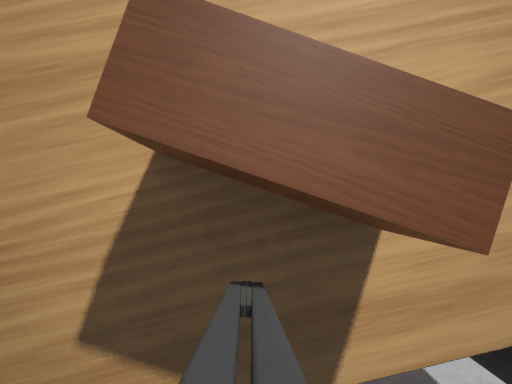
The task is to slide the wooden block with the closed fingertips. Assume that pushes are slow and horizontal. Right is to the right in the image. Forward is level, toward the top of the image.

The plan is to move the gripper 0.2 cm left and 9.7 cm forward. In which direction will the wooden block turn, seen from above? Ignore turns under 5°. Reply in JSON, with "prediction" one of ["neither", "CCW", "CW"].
{"prediction": "CW"}
